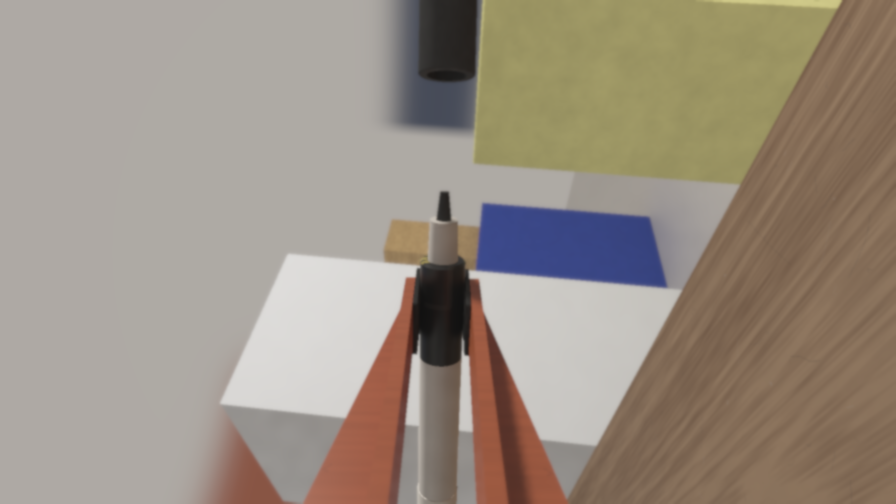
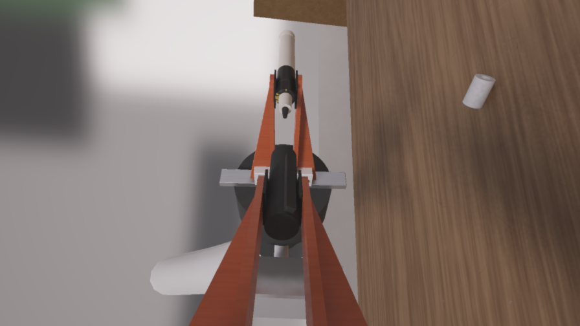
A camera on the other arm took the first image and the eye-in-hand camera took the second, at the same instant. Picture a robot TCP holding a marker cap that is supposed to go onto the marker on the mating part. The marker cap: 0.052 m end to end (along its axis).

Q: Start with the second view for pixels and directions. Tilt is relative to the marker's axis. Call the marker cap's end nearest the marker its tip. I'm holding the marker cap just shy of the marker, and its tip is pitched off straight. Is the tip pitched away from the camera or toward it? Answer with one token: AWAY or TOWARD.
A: AWAY
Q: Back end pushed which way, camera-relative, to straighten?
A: Away from the camera.
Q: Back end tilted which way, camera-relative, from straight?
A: Toward the camera.
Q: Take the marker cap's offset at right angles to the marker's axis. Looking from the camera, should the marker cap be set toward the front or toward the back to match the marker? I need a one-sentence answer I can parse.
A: It should be set toward the front.
